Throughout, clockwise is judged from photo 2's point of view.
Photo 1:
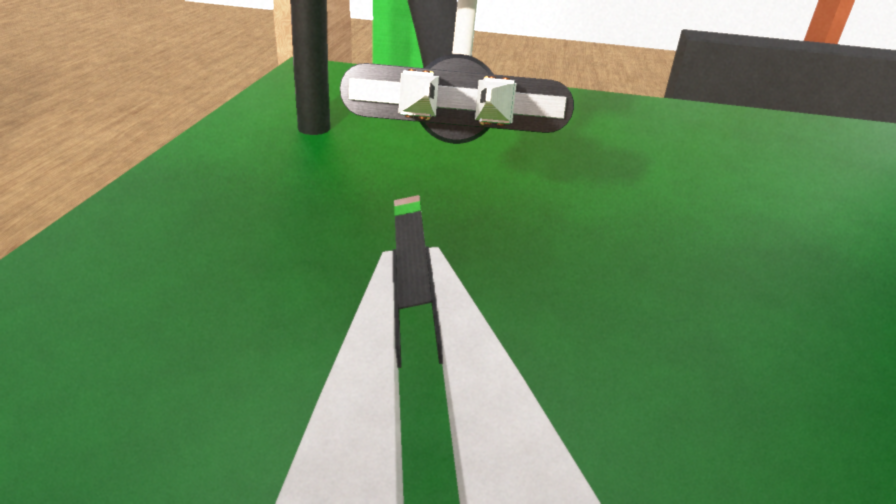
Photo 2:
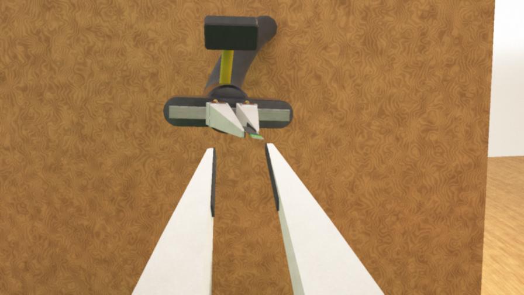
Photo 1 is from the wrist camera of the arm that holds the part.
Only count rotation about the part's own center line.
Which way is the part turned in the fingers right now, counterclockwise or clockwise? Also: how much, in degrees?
Clockwise, 8 degrees

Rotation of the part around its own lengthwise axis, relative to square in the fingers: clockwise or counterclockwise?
Clockwise
